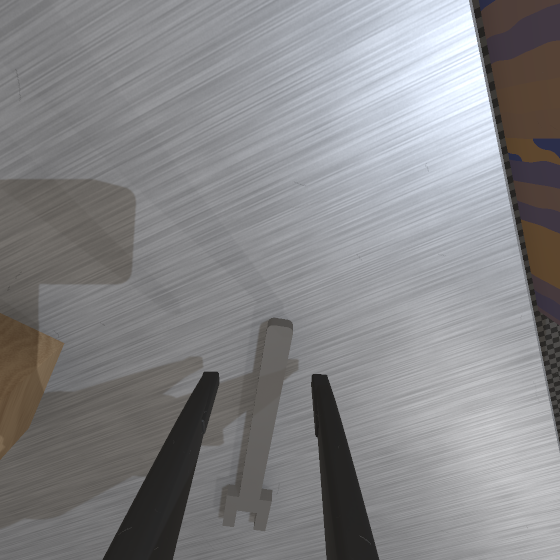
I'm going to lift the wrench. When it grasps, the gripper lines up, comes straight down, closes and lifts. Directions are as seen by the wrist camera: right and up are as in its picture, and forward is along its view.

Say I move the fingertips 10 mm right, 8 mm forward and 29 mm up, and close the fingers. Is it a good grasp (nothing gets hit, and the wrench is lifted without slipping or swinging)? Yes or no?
No

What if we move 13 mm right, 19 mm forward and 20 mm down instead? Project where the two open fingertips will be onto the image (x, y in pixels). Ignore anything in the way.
[250, 403] and [332, 406]
